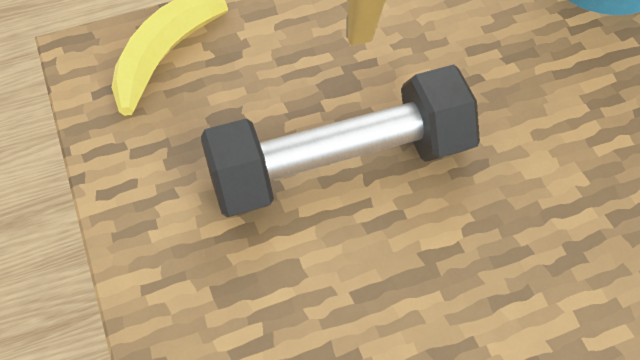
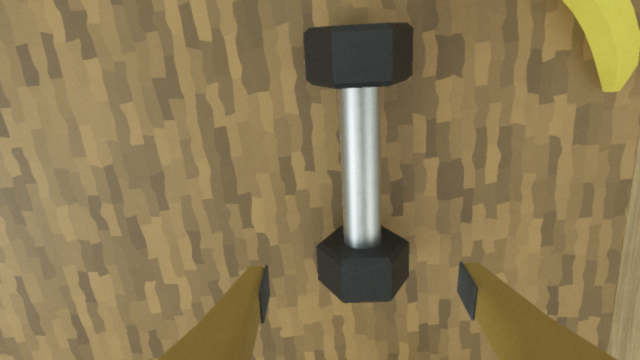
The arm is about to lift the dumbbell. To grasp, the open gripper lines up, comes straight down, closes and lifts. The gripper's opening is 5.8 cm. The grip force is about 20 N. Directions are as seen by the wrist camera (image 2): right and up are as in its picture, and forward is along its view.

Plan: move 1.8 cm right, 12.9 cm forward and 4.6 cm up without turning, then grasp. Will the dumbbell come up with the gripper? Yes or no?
Yes
